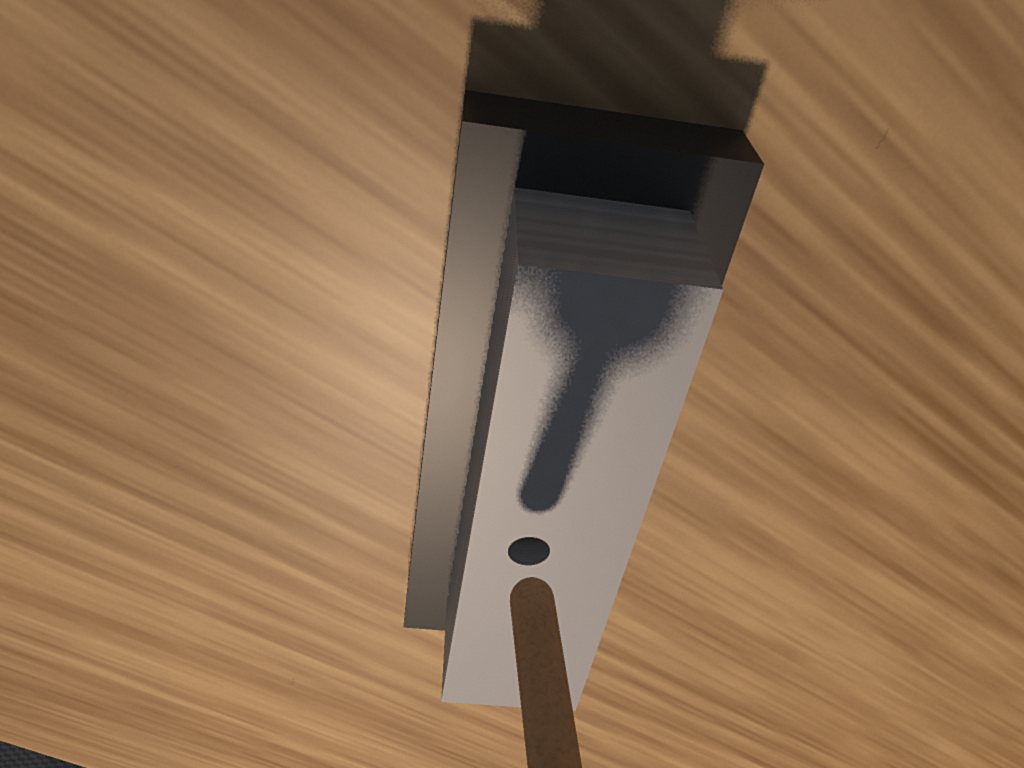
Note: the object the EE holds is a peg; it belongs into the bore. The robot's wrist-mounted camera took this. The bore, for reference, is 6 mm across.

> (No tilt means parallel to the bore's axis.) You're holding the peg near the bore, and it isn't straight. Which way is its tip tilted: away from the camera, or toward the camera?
away

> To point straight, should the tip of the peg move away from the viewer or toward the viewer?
toward

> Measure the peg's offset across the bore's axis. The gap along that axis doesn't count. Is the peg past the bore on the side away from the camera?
No

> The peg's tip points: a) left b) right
a

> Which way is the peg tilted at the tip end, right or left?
Left

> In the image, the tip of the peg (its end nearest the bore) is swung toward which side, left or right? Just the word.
left
